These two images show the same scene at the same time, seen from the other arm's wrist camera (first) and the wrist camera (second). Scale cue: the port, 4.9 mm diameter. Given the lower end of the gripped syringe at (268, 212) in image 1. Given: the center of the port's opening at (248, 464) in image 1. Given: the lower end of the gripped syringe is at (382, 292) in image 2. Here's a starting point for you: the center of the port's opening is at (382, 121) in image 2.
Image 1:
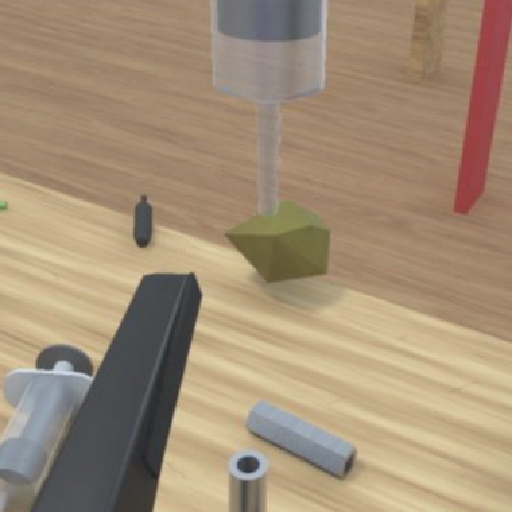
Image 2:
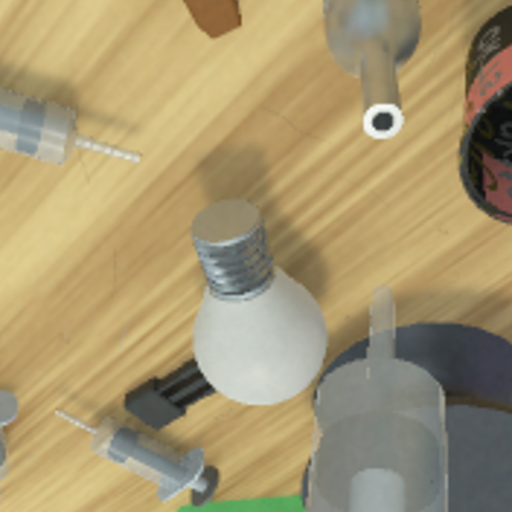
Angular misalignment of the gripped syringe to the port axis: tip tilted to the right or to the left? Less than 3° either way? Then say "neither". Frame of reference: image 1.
neither

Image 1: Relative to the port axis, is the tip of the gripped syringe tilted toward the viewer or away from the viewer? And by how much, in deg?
Toward, 4°

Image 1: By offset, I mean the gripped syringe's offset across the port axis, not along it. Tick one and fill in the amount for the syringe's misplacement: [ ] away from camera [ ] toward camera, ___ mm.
Away from camera, 4.6 mm

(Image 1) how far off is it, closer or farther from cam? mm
farther, 4.6 mm

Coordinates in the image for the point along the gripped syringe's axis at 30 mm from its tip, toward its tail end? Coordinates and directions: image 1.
(269, 50)

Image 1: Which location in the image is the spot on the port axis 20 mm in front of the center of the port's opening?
(249, 391)

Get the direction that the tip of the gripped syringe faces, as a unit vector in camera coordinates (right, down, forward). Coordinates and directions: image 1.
[-0.04, 0.91, 0.41]

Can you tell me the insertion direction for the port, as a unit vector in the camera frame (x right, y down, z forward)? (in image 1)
[-0.06, 0.88, 0.48]

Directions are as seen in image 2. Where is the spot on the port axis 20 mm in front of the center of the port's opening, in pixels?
(388, 176)

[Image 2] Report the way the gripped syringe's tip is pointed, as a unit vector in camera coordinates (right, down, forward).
[0.11, -0.77, 0.63]

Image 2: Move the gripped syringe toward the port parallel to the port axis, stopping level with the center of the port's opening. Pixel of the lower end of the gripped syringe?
(366, 105)

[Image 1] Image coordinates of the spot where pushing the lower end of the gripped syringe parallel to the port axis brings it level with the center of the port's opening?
(261, 448)

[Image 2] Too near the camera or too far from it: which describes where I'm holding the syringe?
Too near the camera.

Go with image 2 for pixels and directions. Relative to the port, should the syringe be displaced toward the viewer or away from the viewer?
Away from the viewer
